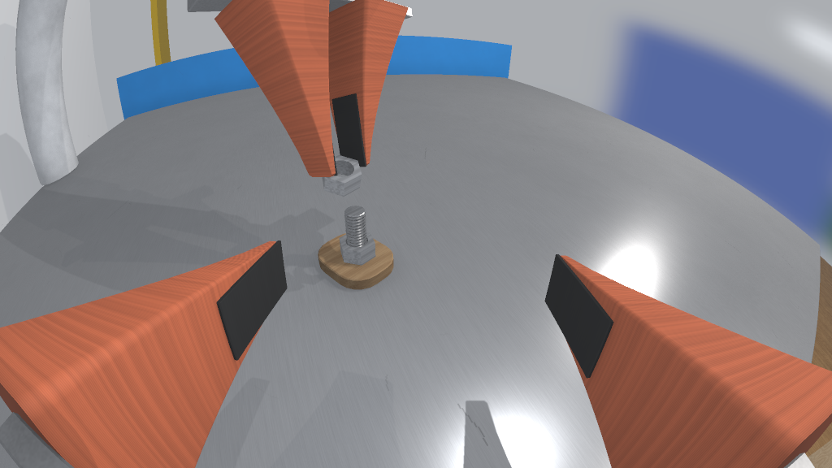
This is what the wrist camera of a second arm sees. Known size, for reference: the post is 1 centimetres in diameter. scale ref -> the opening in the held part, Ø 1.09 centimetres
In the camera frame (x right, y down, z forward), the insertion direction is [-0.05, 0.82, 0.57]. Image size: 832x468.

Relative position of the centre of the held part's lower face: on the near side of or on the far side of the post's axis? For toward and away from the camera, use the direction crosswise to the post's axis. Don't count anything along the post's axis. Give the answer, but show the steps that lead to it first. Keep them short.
Leading end at x=340, y=182, post at x=354, y=210
Gap along the axis ≈ 12.2 mm
Pushed straight on, it lands at x=342, y=205
Its miss has a component of 5.7 px to the far side
Scale that way ≈ 1.09 px/mm
Offset = 5.7 / 1.09 = 5.2 mm
So: far side
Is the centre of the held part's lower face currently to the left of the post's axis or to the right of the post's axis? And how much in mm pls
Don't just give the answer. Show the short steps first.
Leading end at x=340, y=182, post at x=354, y=210
Gap along the axis ≈ 12.2 mm
Pushed straight on, it lands at x=342, y=205
Its miss has a component of 12.1 px left
Scale that way ≈ 2.15 px/mm
Offset = 12.1 / 2.15 = 5.6 mm
So: 5.6 mm left
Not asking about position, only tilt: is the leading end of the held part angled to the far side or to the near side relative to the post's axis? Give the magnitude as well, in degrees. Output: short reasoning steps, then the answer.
Leading end at x=340, y=182
10 mm back along its center line: x=342, y=165
If it were straight, that would be at x=339, y=162
The difference has a component of 2.7 px to the near side
At about 0.88 px/mm, that's 2.7 / 0.88 = 3.1 mm
Its upper end leans asin(3.1 / 10) = 18° that way, so its leading end points to the far side
So: 18 deg to the far side
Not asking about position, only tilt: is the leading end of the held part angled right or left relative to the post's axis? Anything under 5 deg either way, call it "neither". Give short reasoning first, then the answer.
Leading end at x=340, y=182
10 mm back along its center line: x=342, y=165
If it were straight, that would be at x=339, y=162
The difference has a component of 2.7 px right
At about 2.3 px/mm, that's 2.7 / 2.3 = 1.2 mm
Its upper end leans asin(1.2 / 10) = 7° that way, so its leading end points left
So: left
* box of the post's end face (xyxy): [344, 205, 365, 216]
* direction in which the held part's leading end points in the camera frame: [-0.22, 0.61, 0.76]
